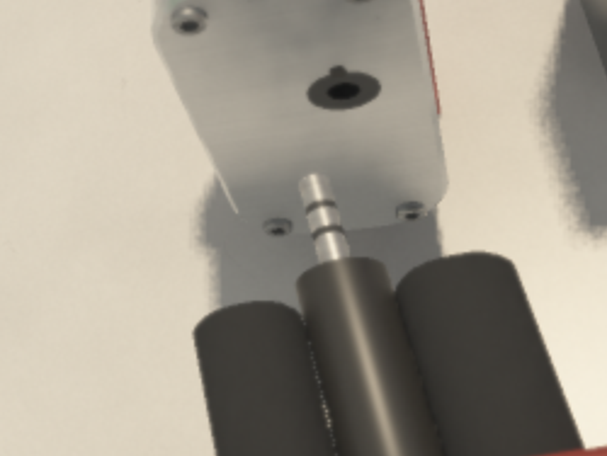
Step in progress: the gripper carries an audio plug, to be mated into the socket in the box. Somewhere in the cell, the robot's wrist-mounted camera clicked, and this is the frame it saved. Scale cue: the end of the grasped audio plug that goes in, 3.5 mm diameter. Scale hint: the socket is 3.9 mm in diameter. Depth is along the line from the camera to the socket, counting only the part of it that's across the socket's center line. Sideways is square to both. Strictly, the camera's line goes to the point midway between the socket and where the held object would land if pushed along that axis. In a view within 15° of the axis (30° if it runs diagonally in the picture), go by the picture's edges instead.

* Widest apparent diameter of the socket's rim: 34 px
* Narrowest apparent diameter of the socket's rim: 17 px

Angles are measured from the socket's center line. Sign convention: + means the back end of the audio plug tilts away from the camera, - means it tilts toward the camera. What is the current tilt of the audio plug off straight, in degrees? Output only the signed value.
-3

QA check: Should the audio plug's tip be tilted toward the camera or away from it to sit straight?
The tip should be tilted 3° toward the camera.

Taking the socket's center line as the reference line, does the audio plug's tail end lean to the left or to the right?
Right
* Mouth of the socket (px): x=343, y=91
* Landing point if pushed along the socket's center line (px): x=304, y=99
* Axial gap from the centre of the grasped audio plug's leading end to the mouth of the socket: 1.15 cm
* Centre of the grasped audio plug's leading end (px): x=312, y=178

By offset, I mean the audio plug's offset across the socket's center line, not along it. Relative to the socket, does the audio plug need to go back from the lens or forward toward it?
Forward toward the lens, 0.8 mm.
